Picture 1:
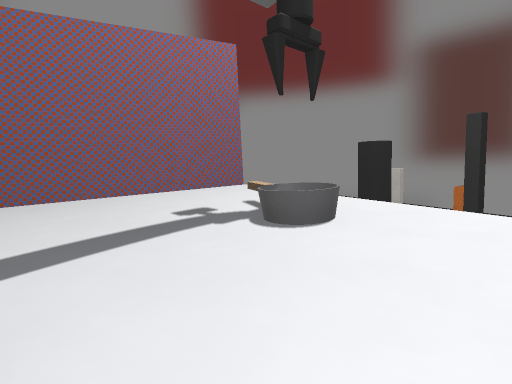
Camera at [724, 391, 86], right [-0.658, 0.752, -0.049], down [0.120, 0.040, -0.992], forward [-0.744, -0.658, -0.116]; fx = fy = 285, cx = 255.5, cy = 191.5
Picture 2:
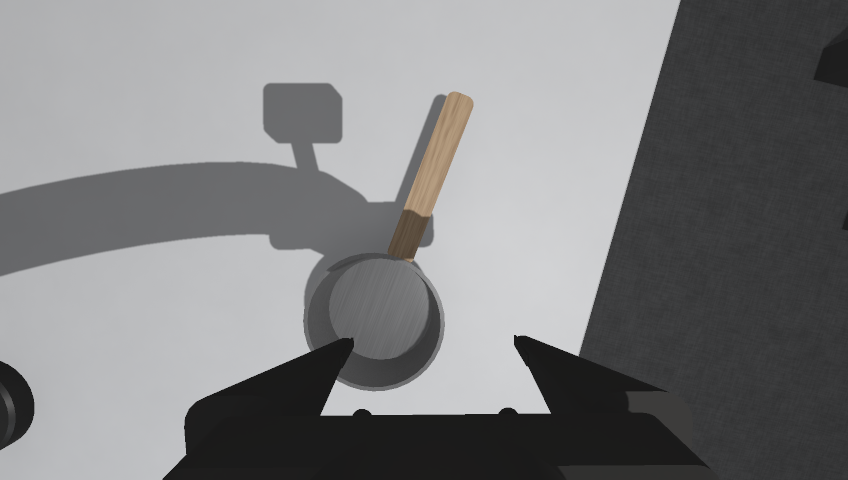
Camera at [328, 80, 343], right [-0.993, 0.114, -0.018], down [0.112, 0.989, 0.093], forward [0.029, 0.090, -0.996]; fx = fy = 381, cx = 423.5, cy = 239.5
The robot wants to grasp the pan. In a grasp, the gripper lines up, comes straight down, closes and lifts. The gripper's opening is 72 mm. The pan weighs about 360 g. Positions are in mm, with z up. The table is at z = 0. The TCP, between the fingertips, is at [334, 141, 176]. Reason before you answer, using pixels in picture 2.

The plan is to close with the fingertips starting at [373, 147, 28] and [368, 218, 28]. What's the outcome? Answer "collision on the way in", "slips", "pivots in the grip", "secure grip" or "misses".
Open fingertips: [386, 289] and [402, 371]
Their height above the table: 28 mm
Way in: a finger hits the pan at [403, 379].
Answer: collision on the way in
